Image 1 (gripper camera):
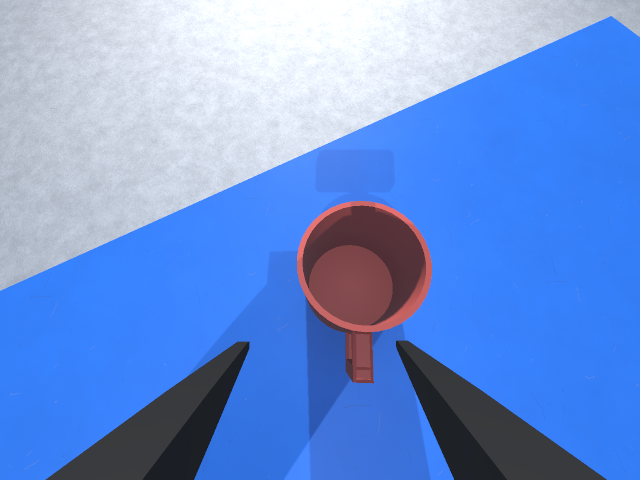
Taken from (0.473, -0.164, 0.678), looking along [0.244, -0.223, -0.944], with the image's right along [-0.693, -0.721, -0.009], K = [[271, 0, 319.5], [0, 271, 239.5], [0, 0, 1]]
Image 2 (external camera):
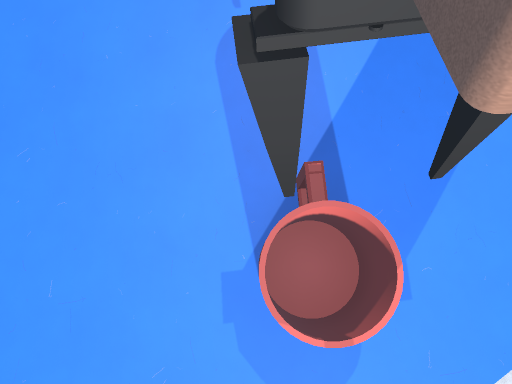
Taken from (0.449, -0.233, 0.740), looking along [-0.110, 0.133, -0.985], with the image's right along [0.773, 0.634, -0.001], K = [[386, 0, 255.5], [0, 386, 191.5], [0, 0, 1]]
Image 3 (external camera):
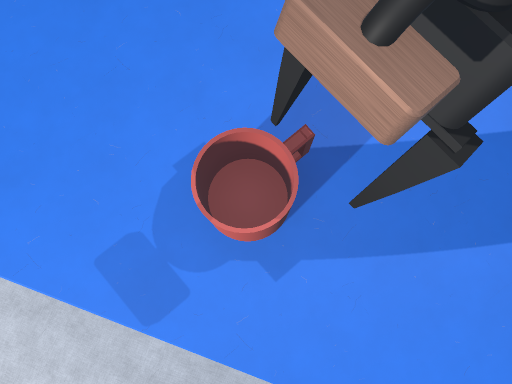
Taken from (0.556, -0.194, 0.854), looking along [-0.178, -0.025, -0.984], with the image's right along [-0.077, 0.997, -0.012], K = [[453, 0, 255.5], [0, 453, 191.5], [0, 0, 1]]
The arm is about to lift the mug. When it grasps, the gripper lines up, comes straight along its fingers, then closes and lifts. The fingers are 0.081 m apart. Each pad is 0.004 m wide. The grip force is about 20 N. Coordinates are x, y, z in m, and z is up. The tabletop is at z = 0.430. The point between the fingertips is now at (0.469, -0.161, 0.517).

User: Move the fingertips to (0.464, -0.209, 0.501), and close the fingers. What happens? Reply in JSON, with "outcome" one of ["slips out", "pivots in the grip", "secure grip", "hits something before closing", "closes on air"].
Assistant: {"outcome": "hits something before closing"}
